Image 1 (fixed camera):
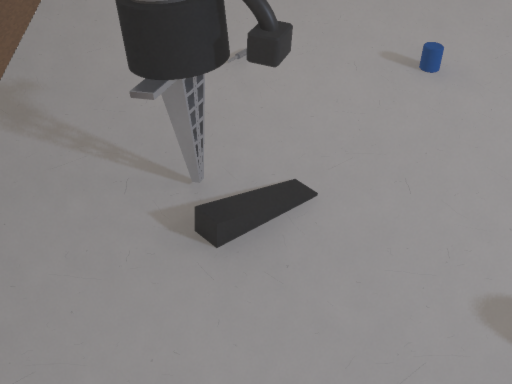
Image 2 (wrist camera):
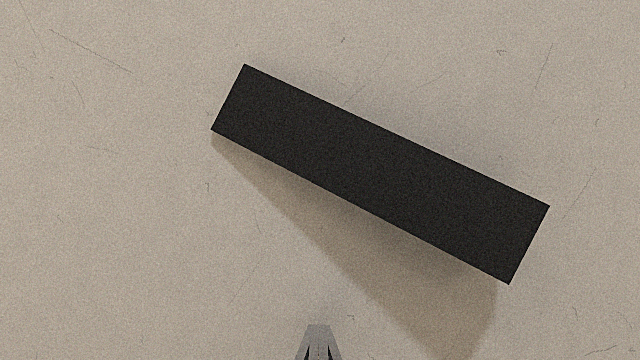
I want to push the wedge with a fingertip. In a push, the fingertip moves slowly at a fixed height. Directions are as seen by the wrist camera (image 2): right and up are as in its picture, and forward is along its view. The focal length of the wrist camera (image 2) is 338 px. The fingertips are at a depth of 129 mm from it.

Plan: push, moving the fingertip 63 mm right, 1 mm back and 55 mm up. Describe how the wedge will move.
It slides, and turns counterclockwise by about 30° (seen from above).

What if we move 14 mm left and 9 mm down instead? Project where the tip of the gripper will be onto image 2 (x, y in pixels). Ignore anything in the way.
(282, 356)
